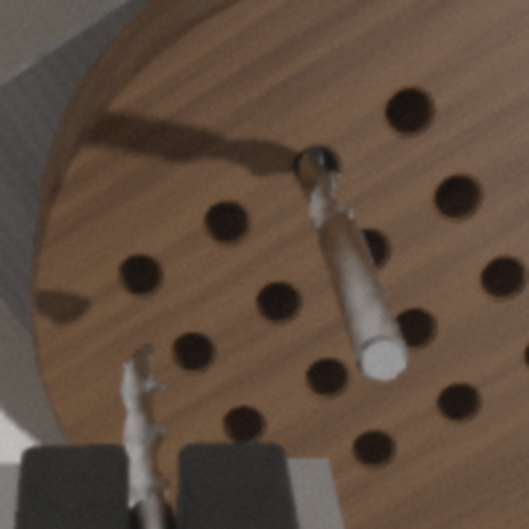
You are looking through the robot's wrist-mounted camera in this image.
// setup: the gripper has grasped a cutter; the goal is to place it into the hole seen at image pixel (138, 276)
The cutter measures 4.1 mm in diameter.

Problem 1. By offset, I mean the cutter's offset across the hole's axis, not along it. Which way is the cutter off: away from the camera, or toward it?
away
